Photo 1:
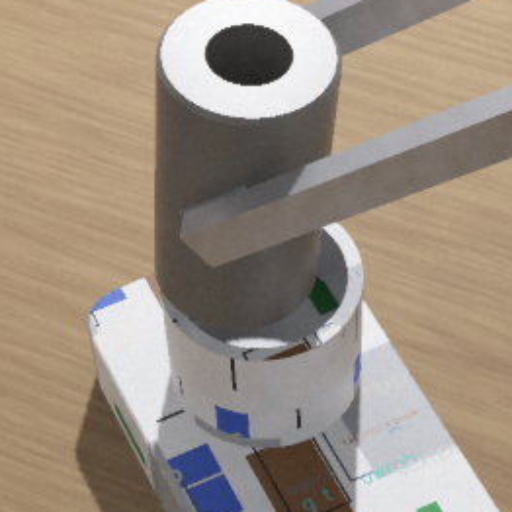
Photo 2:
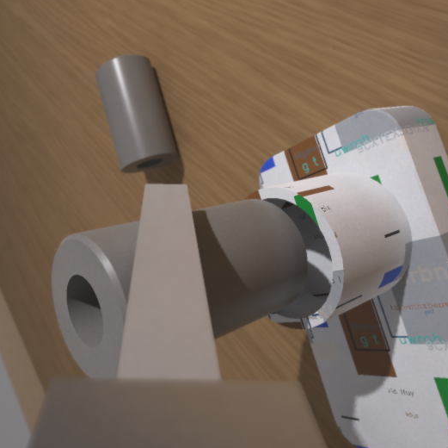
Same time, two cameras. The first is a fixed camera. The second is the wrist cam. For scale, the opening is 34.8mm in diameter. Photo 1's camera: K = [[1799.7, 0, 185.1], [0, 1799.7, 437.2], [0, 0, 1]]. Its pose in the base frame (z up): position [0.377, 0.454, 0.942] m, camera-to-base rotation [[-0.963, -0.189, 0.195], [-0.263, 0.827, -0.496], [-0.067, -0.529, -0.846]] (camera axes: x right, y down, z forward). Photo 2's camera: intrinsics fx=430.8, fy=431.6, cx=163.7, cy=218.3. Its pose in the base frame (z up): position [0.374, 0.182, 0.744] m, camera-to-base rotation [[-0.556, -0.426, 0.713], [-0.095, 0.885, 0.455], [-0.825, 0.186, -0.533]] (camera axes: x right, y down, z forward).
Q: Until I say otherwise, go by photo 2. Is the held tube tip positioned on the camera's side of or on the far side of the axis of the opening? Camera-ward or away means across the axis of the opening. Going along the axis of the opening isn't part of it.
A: Far side
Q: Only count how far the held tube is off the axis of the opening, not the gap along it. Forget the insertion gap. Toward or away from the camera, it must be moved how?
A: Toward the camera
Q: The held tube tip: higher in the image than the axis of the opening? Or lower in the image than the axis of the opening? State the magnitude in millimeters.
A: 2.9 mm higher
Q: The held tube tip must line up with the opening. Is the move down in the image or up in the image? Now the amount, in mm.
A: 2.9 mm down
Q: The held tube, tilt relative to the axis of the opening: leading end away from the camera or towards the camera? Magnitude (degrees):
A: 6° away
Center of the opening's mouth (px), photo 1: (261,276)
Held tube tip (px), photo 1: (235,265)
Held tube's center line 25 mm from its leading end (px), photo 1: (241,179)
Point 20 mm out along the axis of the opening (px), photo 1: (257,213)
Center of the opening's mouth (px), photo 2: (279,258)
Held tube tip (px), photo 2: (258,254)
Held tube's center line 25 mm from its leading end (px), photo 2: (194,275)
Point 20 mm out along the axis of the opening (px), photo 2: (226,276)
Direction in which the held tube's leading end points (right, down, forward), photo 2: [0.78, -0.16, 0.61]
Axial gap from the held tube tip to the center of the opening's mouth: 3.2 mm
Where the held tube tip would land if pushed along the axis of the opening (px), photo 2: (265,252)
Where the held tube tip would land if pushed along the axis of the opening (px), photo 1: (236,275)
